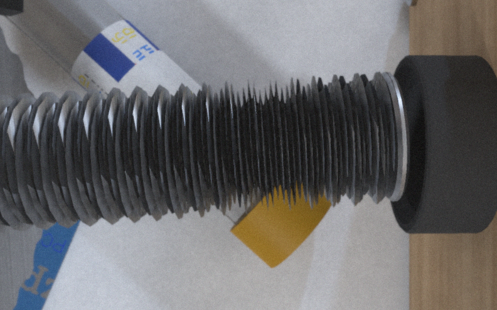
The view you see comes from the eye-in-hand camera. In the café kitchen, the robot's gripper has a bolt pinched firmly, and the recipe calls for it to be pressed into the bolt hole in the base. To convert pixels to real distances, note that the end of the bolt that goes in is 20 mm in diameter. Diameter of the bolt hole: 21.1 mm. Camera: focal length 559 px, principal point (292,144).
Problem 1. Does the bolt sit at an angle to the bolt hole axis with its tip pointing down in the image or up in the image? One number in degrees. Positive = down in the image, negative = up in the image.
-4
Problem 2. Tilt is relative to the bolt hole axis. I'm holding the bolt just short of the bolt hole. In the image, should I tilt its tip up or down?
Down
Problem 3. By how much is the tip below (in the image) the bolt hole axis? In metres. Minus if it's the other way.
-0.0012
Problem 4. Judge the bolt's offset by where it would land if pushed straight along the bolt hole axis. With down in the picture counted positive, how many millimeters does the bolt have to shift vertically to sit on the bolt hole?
1.2 mm
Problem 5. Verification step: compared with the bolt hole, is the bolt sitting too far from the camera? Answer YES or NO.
NO
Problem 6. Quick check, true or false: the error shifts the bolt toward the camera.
True
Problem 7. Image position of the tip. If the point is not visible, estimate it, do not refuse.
(393,136)
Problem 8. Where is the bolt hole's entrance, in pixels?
(403,144)
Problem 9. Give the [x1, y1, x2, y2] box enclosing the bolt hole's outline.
[388, 77, 421, 211]
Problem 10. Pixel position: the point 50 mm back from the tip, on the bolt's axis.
(52,160)
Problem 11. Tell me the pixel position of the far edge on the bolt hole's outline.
(388,143)
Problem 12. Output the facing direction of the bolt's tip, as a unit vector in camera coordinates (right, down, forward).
[1.00, -0.07, 0.05]
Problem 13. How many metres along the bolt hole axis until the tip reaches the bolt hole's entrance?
0.0026 m
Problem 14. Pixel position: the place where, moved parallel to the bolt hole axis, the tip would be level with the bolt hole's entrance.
(411,136)
